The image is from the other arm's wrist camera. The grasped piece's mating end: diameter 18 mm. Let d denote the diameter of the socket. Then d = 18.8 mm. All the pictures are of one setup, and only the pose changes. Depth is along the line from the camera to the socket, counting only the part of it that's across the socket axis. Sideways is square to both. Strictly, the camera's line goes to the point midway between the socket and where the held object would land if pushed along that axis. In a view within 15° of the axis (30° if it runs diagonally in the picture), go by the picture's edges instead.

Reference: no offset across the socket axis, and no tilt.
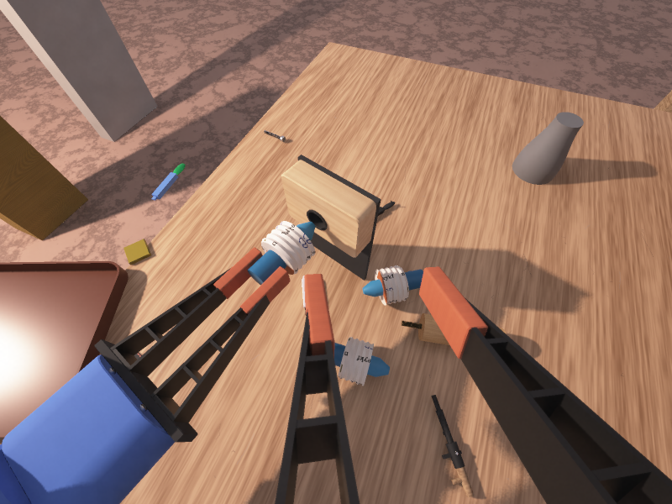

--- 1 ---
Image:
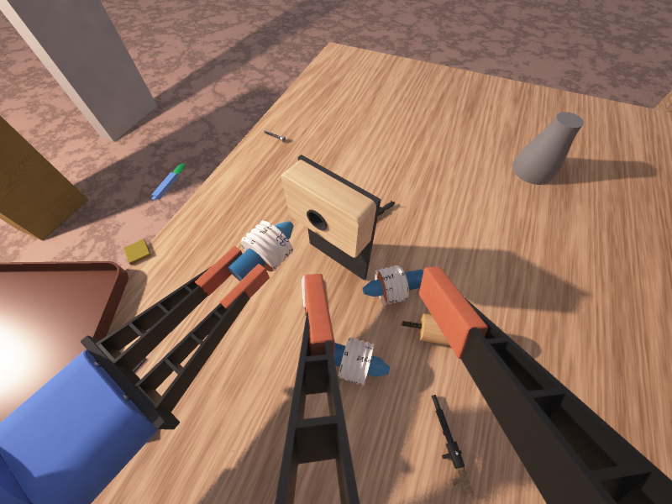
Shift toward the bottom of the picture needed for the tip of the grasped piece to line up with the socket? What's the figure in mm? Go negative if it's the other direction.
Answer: 14.1

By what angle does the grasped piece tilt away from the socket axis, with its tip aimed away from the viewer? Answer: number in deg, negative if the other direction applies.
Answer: 1

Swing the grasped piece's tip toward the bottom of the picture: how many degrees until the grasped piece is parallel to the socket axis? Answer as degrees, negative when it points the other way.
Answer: 1

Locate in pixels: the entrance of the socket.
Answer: (316,220)

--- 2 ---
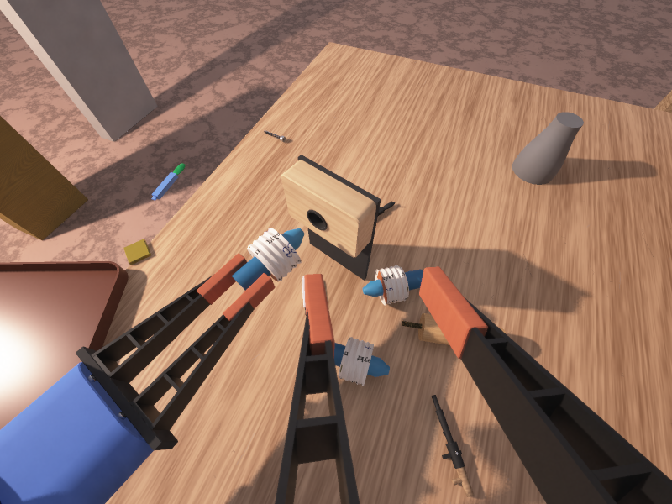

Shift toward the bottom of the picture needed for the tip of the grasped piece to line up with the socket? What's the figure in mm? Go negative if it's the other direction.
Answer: 2.4

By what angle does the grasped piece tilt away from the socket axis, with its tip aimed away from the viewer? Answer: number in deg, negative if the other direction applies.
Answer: -7

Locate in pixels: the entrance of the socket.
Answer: (316,220)

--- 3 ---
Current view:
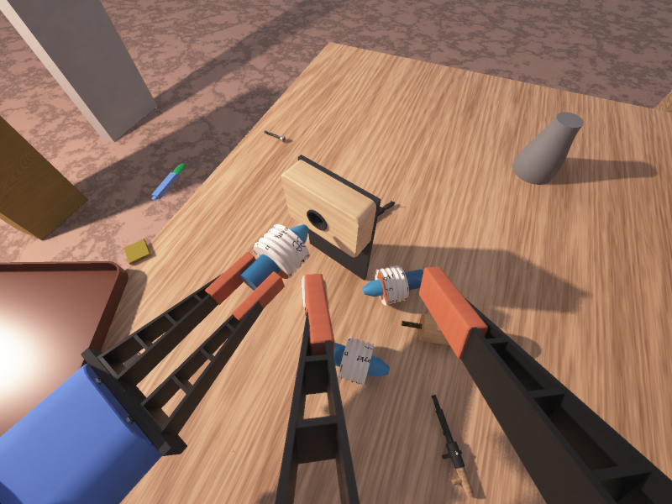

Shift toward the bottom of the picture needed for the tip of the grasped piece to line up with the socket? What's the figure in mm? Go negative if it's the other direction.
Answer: 2.3

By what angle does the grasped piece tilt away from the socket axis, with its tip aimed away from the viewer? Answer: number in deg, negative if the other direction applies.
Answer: 1

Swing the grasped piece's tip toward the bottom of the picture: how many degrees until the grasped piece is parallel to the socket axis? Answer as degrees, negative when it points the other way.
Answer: 1

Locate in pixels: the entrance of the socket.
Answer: (316,220)

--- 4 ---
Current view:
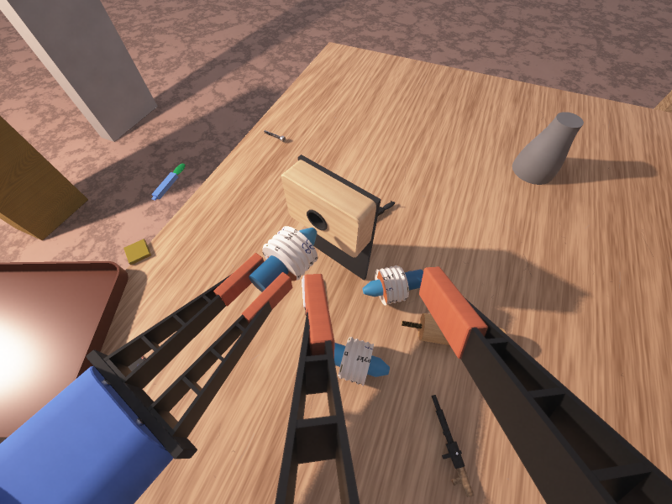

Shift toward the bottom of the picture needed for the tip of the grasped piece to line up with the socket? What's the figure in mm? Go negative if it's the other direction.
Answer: -4.7

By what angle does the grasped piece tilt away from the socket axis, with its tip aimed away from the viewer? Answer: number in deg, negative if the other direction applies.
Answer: 3

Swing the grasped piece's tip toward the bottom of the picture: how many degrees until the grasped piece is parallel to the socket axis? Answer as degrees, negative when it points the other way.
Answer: 0

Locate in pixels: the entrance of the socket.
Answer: (316,220)

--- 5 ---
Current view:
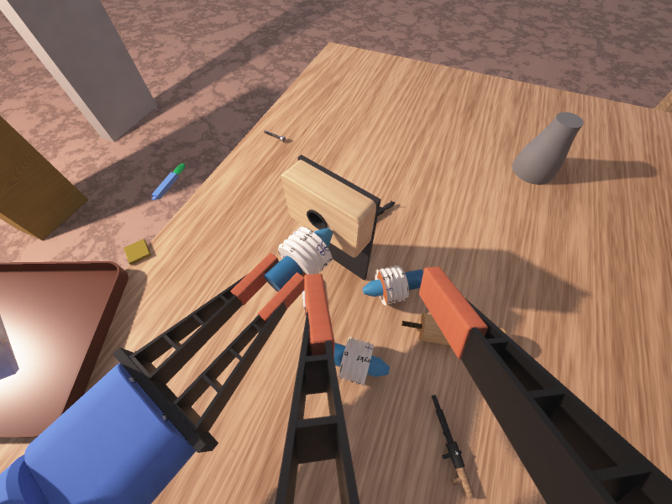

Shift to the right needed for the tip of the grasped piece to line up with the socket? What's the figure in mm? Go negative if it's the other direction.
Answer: -15.1

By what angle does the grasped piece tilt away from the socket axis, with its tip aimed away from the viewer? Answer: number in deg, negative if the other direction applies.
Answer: -1

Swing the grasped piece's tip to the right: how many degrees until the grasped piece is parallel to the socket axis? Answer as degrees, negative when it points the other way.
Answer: -2

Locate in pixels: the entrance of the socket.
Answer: (316,220)

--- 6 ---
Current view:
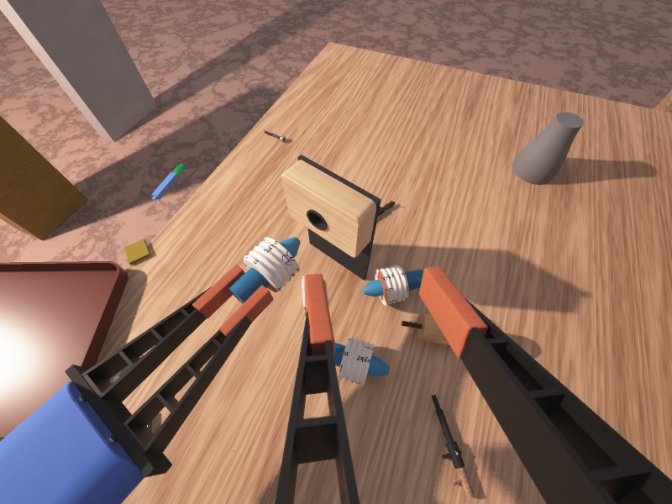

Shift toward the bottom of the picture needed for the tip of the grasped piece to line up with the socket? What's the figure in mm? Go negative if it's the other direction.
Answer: -0.4

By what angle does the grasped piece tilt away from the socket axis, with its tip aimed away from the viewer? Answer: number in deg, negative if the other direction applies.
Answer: 0

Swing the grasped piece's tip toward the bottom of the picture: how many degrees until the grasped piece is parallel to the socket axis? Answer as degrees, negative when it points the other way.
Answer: 0

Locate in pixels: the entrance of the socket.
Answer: (316,220)

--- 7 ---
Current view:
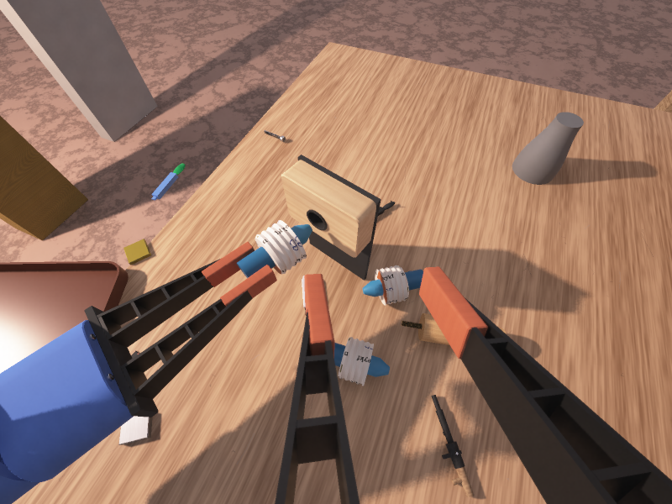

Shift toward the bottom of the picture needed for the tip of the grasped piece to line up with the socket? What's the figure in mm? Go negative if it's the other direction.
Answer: -0.4

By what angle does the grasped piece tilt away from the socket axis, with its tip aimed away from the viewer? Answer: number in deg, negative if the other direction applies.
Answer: -6

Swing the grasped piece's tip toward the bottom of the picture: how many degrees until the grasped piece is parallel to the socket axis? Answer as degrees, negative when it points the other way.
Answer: -9

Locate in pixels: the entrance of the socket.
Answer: (316,220)
